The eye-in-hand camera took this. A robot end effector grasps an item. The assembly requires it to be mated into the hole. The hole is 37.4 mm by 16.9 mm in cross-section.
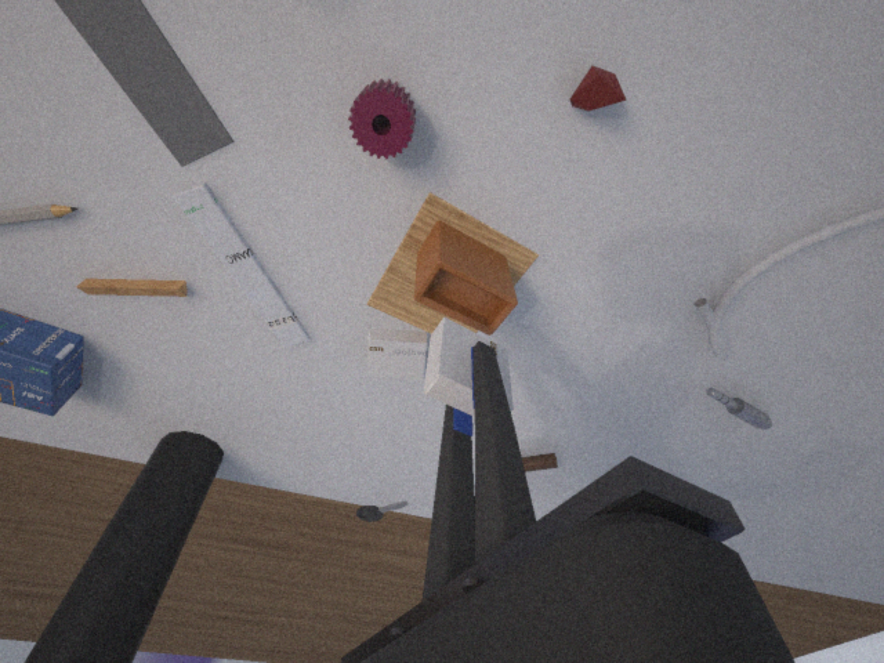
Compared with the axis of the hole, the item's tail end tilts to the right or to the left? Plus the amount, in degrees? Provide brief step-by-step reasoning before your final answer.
Leading end at [469, 341]
30 mm back along its center line: [468, 389]
If it were straight, that would be at [473, 391]
The difference has a component of 4.9 px to the left
At about 2.62 px/mm, that's 4.9 / 2.62 = 1.9 mm
Its tail end leans asin(1.9 / 30) = 4° that way, so its leading end points to the right
Answer: 4 deg left

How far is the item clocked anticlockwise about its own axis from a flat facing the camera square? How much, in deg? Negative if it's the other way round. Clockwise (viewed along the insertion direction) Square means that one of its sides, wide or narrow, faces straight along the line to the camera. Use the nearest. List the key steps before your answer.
Across its leading end, its midline runs from [439, 326] to [498, 356]
Square to the camera, that would run from [434, 341] to [504, 341]
So it's rolled about 32° clockwise
Answer: -32

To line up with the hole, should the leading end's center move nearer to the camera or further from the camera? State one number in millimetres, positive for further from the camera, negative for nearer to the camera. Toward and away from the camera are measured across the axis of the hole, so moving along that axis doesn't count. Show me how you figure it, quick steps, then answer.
Leading end at [469, 341], hole at [466, 301]
Gap along the axis ≈ 24.4 mm
Pushed straight in, it lands at [466, 309]
Its miss has a component of 7.9 px further from the camera
Scale that way ≈ 1.72 px/mm
Offset = 7.9 / 1.72 = 4.6 mm
Answer: -4.6

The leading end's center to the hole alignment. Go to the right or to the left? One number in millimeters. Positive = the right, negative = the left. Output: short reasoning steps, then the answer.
Leading end at [469, 341], hole at [466, 301]
Gap along the axis ≈ 24.4 mm
Pushed straight in, it lands at [466, 309]
Its miss has a component of 0.9 px to the left
Scale that way ≈ 2.09 px/mm
Offset = 0.9 / 2.09 = 0.4 mm
Answer: 0.4

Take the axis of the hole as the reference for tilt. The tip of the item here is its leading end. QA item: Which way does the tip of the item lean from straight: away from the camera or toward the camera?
The tip leans 2° away from the camera.

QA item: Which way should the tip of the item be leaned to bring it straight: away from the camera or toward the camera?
The tip should be leaned 2° toward the camera.

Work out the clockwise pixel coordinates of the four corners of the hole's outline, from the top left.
[441, 270], [508, 304], [488, 328], [423, 297]

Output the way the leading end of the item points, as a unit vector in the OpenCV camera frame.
[0.05, -0.61, 0.79]

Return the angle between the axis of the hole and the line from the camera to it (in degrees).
34

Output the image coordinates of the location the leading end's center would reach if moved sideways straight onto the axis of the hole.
[469, 333]
